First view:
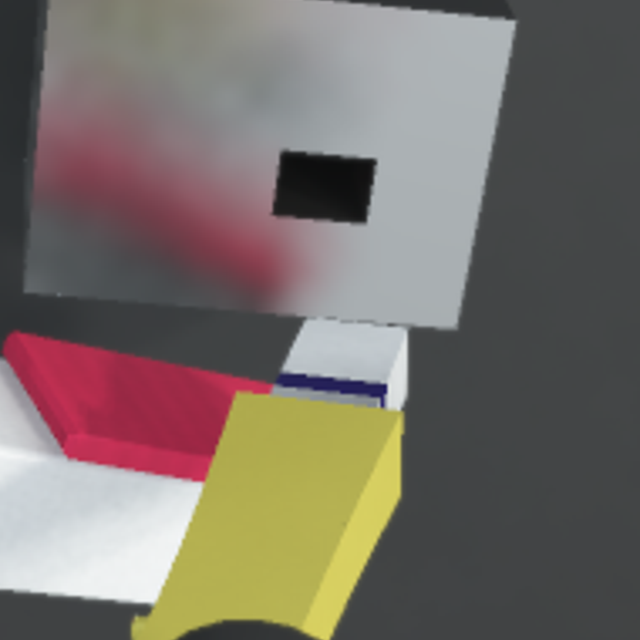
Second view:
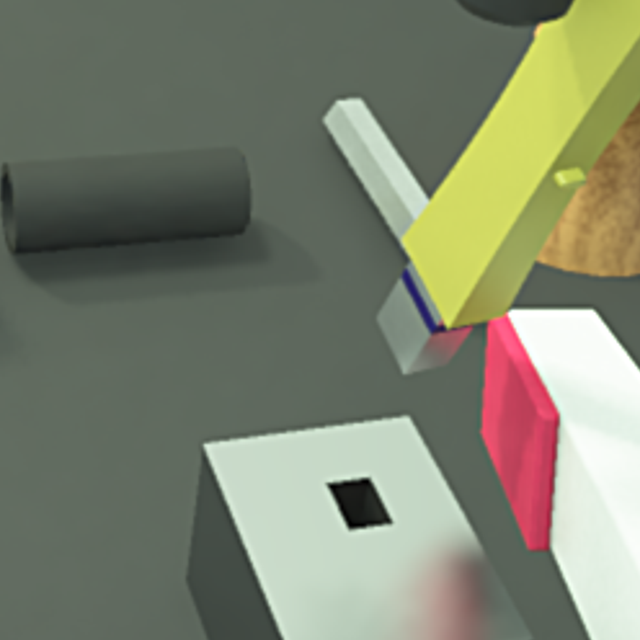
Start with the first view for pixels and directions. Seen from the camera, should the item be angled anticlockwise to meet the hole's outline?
No
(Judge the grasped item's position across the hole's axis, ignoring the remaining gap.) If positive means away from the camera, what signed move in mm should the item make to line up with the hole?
-2.1 mm
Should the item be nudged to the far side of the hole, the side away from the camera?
No
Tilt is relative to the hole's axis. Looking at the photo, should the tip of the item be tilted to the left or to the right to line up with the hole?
To the left.
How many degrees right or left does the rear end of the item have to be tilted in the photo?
19° right.
